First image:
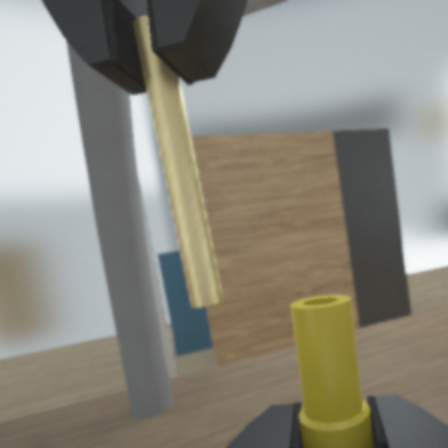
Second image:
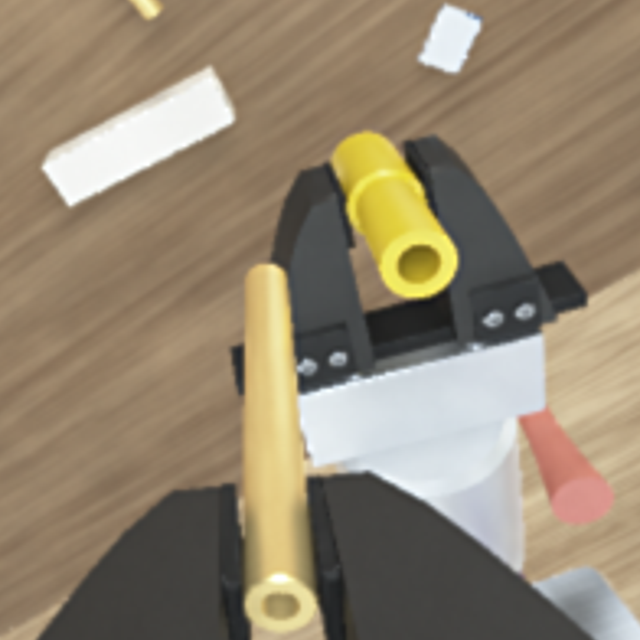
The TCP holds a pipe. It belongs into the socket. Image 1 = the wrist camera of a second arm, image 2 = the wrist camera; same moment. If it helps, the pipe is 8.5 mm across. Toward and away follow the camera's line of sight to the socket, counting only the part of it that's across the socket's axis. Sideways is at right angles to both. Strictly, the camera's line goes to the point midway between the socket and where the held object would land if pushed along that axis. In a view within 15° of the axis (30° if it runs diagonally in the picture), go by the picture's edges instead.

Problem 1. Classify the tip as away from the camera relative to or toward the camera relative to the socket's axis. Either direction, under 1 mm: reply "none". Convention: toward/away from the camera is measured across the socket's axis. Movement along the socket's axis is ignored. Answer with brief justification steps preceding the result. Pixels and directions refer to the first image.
The first image: tip at (207, 303), socket at (320, 301)
The second image: tip at (266, 282), socket at (419, 264)
Let g be the gap along the axis, d the offset away from the first image's camera, and s the offset to the right in the first image
s ≈ -28.9 mm
In the first image it looks 3.1 mm out along the axis: 0.98 g + 0.18 d + 0.03 s = 3.1
In the second image it looks -10.2 mm out along the axis: 0.53 g - 0.85 d + 0.07 s = -10.2
Solving: g = 2.0 mm, d = 10.9 mm
=> away

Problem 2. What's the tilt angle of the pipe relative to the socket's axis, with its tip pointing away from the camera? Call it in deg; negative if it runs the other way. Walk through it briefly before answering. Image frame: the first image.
If it were straight, the pipe would be seen about 82° from end-on
It's seen about 83° from end-on
Its back end leans 83 - 82 = 1° away from the camera, so its tip points toward the camera
=> -1

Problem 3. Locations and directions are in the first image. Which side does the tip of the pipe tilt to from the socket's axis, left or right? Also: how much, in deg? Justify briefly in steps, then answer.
Tip at (207, 303)
50 mm back along its center line: (169, 115)
If it were straight, that would be at (178, 113)
The difference has a component of 10.3 px left
At about 4.03 px/mm, that's 10.3 / 4.03 = 2.6 mm
Its back end leans asin(2.6 / 50) = 3° that way, so its tip points right
=> right, 3 deg

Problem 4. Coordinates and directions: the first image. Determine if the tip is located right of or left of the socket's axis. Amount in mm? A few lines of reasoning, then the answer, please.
Tip at (207, 303), socket at (320, 301)
Gap along the axis ≈ 2.0 mm
Pushed straight in, it lands at (209, 310)
Its miss has a component of 111.7 px left
Scale that way ≈ 3.87 px/mm
Offset = 111.7 / 3.87 = 28.9 mm
=> left, 28.9 mm
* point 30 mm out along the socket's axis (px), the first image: (305, 181)
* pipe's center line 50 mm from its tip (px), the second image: (274, 461)
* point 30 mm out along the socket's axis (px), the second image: (466, 350)
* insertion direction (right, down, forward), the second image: [-0.02, -0.38, 0.93]
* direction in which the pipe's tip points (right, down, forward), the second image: [0.03, -0.38, 0.93]
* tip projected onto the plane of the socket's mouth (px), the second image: (265, 277)

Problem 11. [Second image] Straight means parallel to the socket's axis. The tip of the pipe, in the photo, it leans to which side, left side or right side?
right
